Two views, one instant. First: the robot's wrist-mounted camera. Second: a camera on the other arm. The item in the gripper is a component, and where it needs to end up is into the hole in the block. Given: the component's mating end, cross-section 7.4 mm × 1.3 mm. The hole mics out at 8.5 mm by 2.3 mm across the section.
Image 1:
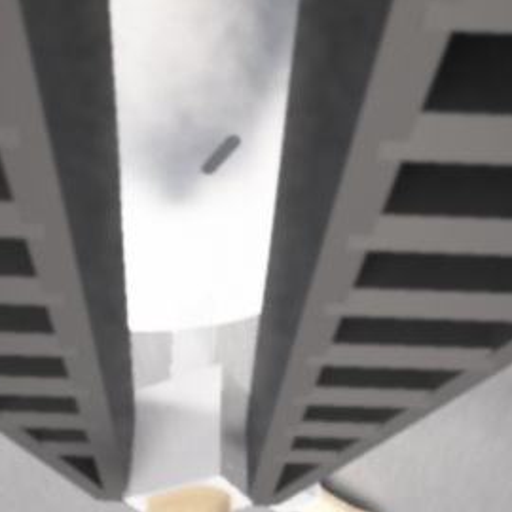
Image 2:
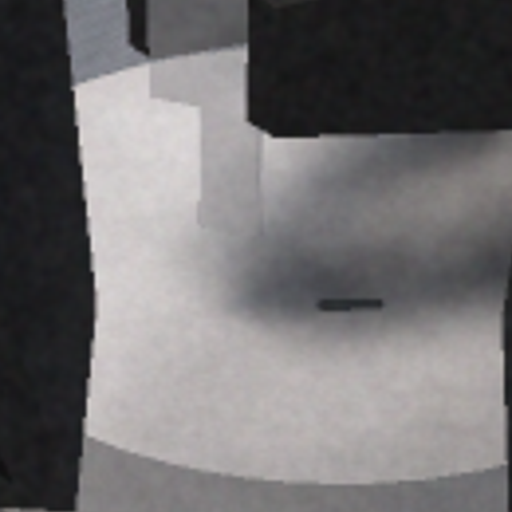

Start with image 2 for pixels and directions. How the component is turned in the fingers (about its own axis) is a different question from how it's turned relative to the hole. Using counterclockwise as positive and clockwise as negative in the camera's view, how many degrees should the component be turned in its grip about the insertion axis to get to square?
-32°

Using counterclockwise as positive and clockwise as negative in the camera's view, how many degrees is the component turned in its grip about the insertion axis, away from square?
+32°

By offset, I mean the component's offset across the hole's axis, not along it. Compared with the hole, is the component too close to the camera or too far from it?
Too close

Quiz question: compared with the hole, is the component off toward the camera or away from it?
Toward it

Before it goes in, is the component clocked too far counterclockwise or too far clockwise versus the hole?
clockwise

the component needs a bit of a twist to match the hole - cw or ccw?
ccw

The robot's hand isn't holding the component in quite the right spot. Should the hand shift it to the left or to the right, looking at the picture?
It should shift it to the right.

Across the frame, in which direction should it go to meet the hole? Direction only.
right
